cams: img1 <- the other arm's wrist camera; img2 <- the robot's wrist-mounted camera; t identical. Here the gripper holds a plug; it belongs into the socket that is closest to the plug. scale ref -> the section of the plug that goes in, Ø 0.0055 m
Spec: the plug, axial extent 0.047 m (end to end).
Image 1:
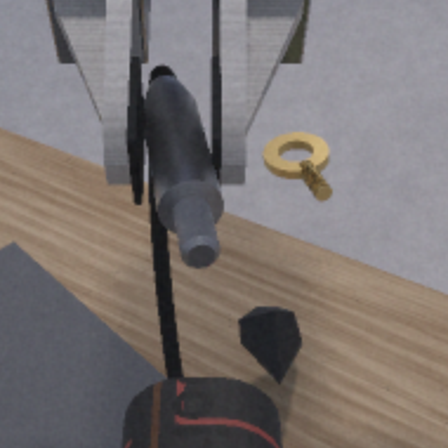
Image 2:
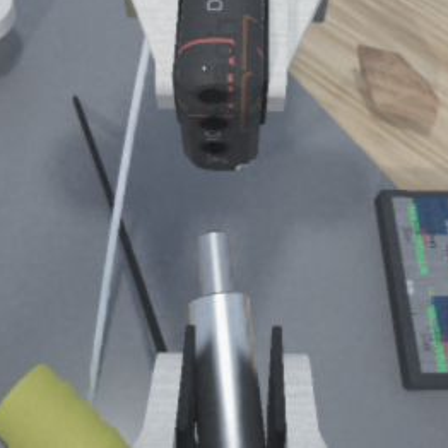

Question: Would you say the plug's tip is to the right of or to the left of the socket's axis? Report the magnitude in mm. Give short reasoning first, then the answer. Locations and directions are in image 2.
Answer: Leading end at (212, 233), socket at (212, 96)
Gap along the axis ≈ 26.3 mm
Pushed straight in, it lands at (219, 95)
Its miss has a component of 6.3 px right
Scale that way ≈ 5.22 px/mm
Offset = 6.3 / 5.22 = 1.2 mm
Answer: Right, 1.2 mm

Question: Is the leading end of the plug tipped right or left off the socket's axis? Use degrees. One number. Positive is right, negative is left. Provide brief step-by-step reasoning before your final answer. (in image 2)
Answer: Leading end at (212, 233)
20 mm back along its center line: (224, 364)
If it were straight, that would be at (206, 366)
The difference has a component of 18.3 px right
At about 6.59 px/mm, that's 18.3 / 6.59 = 2.8 mm
Its rear end leans asin(2.8 / 20) = 8° that way, so its leading end points left
Answer: -8

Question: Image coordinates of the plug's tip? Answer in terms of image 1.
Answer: (201, 256)

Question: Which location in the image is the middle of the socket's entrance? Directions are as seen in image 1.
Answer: (212, 409)

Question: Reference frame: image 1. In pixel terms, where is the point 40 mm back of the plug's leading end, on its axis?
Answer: (169, 109)

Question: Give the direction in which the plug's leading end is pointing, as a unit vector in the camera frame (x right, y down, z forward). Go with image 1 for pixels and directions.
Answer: [0.14, 0.44, -0.89]

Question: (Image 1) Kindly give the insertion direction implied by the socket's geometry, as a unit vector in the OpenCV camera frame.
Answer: [0.00, 0.44, -0.90]

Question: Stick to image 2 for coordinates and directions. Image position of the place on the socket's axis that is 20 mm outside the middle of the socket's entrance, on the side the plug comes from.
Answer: (207, 197)

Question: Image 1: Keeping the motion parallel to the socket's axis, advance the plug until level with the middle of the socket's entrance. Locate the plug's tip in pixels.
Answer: (201, 405)

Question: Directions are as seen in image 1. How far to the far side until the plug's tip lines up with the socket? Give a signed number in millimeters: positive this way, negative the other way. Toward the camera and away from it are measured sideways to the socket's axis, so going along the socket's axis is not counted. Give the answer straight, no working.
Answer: 0.6
